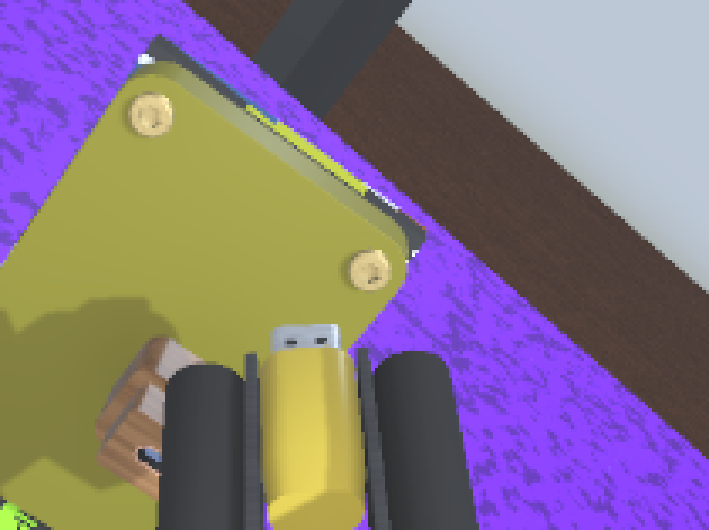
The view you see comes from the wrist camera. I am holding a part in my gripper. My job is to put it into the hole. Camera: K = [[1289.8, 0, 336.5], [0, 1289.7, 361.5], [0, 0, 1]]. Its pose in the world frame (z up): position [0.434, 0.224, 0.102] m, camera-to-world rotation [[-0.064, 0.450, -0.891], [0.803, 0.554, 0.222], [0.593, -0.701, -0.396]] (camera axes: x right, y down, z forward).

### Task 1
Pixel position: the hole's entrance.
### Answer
[163, 466]

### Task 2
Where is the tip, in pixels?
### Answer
[305, 331]

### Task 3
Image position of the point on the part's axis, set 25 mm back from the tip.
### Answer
[314, 481]

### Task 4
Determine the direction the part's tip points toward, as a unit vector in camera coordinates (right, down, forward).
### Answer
[-0.06, -0.65, 0.76]

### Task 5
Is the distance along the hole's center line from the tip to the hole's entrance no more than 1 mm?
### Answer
no

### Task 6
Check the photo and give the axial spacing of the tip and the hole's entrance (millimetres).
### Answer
13.5 mm

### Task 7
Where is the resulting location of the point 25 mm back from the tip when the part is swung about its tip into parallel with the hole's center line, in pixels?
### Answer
[284, 435]

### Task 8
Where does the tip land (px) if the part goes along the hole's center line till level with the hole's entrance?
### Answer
[314, 287]

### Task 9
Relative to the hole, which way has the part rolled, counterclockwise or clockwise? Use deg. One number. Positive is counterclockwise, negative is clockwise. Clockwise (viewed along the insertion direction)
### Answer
38

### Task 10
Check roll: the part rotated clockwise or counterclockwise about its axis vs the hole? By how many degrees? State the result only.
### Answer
counterclockwise, 38 degrees

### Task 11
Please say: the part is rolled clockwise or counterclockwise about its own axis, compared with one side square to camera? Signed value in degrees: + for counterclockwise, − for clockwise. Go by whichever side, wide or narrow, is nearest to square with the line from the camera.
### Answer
0

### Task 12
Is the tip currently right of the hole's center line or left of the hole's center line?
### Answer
right

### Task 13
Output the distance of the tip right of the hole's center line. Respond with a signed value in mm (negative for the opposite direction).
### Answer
12.9

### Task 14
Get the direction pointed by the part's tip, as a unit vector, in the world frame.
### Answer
[-0.96, -0.24, 0.12]

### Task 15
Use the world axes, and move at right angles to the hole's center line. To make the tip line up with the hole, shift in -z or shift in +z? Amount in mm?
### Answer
-z, 35.4 mm

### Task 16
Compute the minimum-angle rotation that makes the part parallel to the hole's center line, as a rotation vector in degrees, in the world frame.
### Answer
[0, -7, -14]

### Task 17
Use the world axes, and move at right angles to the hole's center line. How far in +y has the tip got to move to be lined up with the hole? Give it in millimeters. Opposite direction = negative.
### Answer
-0.7

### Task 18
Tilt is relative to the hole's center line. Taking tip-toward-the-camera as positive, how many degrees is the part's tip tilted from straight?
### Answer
12 degrees

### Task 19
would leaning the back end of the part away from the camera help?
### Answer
no

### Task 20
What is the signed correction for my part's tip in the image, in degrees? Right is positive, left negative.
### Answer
10°

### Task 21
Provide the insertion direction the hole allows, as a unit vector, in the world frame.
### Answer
[-1.00, 0.00, 0.00]

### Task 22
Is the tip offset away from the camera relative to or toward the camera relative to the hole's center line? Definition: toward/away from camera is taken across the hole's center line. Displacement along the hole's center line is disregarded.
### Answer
toward

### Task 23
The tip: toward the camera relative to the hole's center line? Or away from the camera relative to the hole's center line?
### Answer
toward
